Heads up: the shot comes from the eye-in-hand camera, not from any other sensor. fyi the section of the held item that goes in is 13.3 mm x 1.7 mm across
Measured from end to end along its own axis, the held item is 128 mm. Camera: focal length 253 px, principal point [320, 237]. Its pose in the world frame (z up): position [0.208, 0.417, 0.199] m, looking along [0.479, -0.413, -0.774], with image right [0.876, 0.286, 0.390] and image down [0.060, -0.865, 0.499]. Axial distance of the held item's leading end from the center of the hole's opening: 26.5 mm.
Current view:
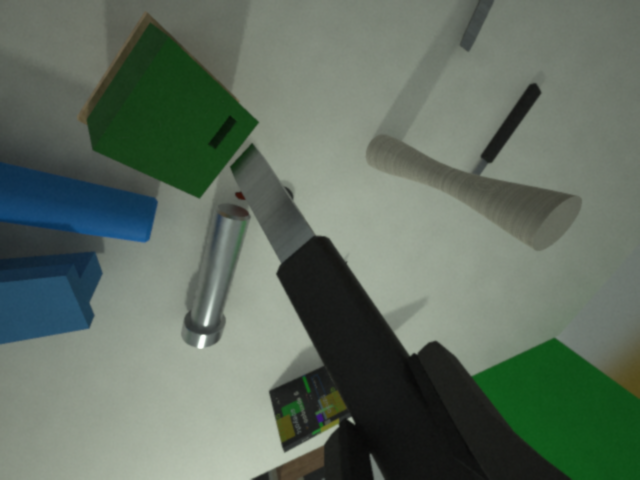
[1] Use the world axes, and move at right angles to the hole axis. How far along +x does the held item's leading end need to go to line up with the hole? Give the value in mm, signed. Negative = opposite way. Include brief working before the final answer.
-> Move right ≈ 2.1 mm, along [0.87, 0.45, -0.19]
Move down in the image ≈ 2.7 mm, along [0.40, -0.88, -0.26]
x: 2.1 × 0.87 + 2.7 × 0.4 = 2.9 mm
Answer: 2.9
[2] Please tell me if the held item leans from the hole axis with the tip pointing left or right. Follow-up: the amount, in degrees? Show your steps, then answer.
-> Tip at [241, 155]
50 mm back along its center line: [307, 264]
If it were straight, that would be at [319, 240]
The difference has a component of 12.0 px left
At about 3.48 px/mm, that's 12.0 / 3.48 = 3.4 mm
Its back end leans asin(3.4 / 50) = 4° that way, so its tip points right
Answer: 4° right
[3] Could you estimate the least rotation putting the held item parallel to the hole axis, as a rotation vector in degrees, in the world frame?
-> [-11, -1, 3]
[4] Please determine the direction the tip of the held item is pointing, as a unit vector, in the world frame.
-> [-0.29, 0.34, -0.90]
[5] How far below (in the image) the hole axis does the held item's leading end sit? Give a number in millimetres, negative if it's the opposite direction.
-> -2.7
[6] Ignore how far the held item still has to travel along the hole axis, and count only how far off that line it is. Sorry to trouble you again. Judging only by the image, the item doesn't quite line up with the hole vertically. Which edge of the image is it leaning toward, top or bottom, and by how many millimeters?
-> Top, 2.7 mm
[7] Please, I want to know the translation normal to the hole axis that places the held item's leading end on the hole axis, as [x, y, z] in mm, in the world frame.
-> [2.9, -1.5, -1.1]
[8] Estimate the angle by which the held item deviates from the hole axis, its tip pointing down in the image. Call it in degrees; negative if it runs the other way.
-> -11
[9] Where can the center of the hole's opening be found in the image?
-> [222, 132]
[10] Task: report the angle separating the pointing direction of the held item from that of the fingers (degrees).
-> 55
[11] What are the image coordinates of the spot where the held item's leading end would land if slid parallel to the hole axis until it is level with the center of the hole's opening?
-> [216, 127]
